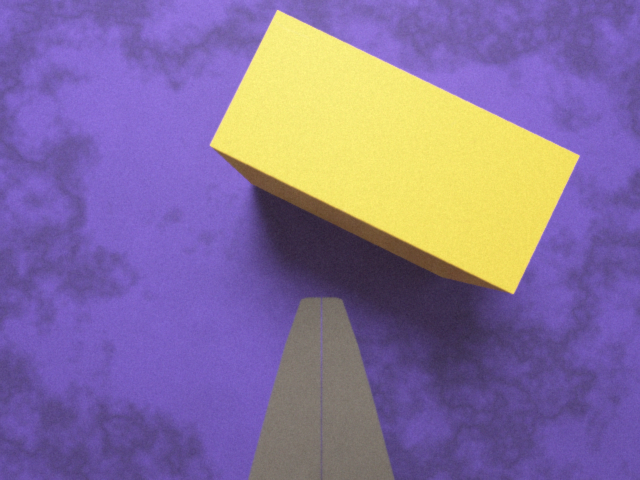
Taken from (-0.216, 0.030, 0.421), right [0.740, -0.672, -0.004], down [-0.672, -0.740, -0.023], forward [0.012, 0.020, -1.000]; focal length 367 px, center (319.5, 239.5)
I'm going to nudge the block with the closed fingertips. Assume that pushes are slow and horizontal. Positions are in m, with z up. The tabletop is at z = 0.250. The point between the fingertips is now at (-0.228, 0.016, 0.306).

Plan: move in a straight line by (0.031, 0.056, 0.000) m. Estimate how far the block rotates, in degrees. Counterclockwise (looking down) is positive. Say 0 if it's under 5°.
-24

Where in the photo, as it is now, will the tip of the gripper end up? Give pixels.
(273, 108)

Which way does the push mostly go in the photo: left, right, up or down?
up

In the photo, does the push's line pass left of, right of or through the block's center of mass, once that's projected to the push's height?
Left of it

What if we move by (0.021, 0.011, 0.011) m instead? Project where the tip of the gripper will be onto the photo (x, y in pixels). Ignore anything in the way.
(351, 233)

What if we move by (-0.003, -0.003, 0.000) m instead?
(321, 320)
